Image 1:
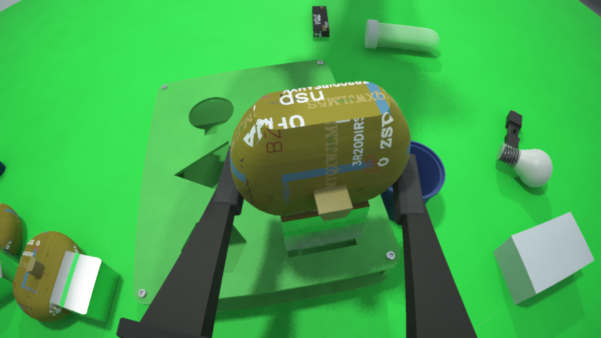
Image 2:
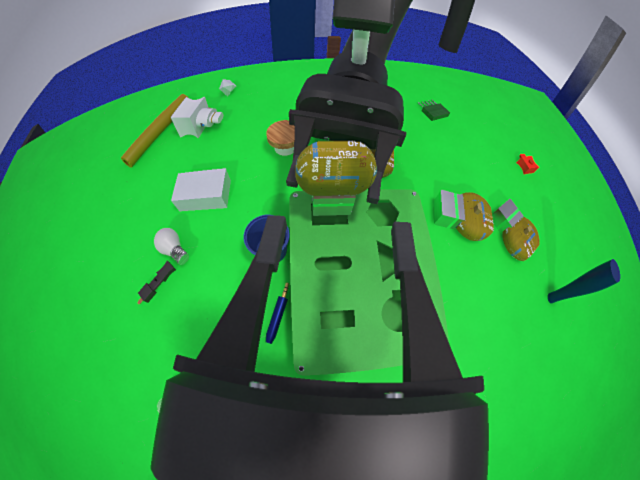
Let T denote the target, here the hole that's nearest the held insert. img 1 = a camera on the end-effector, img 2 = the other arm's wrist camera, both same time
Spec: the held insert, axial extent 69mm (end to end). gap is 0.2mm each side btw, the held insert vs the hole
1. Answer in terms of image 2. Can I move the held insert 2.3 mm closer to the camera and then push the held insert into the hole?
Yes. It's already straight, so go ahead.
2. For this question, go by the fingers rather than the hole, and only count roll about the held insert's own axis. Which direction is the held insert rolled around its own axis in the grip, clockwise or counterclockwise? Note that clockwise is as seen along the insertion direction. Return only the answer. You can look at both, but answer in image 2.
counterclockwise
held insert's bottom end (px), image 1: (318, 223)
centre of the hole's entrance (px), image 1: (318, 230)
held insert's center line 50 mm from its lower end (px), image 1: (321, 149)
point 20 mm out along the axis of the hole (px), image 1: (319, 209)
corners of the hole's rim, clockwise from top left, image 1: (280, 215), (344, 204), (356, 244), (288, 257)
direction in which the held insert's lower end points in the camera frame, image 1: [0.03, 0.60, 0.80]
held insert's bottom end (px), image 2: (330, 204)
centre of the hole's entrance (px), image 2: (329, 213)
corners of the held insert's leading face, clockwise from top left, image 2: (312, 194), (346, 194), (349, 214), (313, 215)
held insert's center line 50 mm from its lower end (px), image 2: (336, 168)
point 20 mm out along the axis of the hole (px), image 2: (331, 201)
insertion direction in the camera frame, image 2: [-0.04, 0.43, 0.90]
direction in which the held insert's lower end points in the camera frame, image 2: [-0.05, 0.42, 0.91]
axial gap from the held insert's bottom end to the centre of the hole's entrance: 11.9 mm
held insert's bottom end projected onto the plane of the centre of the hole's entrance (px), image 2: (329, 211)
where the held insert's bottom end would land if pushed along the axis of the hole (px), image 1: (317, 234)
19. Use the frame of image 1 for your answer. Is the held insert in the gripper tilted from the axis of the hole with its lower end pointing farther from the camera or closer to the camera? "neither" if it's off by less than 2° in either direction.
neither
